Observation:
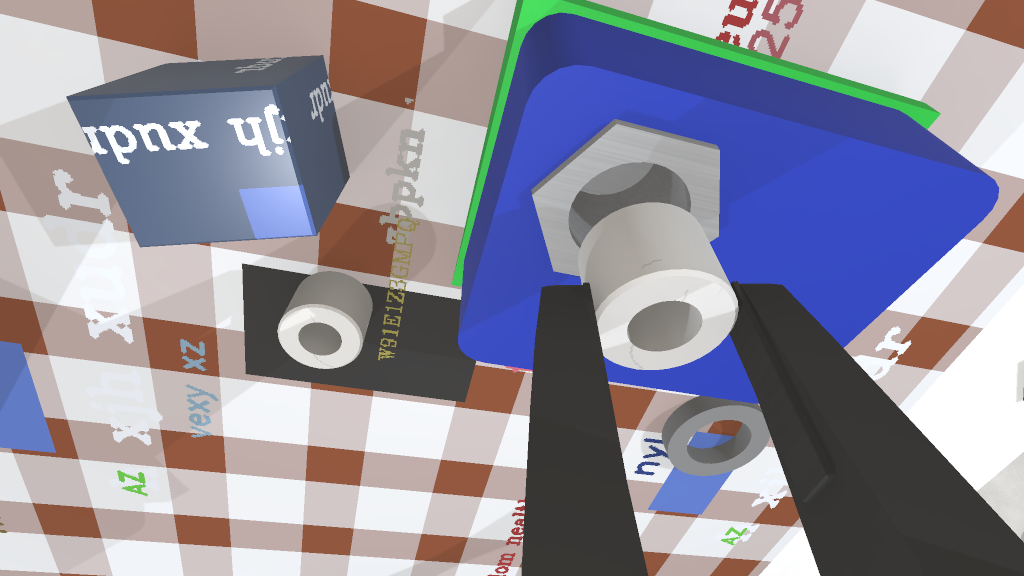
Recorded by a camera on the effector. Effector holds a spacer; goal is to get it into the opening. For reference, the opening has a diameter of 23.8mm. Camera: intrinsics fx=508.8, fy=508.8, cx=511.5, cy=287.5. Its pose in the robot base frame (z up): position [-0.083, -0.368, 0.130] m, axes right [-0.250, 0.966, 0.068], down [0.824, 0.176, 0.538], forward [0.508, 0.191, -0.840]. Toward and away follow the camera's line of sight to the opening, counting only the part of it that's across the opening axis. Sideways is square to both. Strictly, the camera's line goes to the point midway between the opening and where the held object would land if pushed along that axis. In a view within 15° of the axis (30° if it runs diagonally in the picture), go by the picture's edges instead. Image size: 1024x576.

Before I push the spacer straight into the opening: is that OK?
Yes. It's lined up and straight, so push it straight in.
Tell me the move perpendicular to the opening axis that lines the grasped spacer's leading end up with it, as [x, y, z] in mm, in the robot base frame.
[-0.3, -0.1, 0.1]
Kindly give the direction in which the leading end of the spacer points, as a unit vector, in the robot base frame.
[-0.18, 0.00, -0.98]
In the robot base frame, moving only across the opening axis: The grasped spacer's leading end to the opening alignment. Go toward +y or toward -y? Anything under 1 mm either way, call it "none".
none
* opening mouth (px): x=629, y=216
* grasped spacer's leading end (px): x=640, y=255
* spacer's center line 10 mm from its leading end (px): x=653, y=293
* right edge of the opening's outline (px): x=690, y=195
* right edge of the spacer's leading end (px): x=704, y=235
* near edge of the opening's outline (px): x=613, y=167
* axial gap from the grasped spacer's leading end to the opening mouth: 11.6 mm
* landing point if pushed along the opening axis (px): x=628, y=217
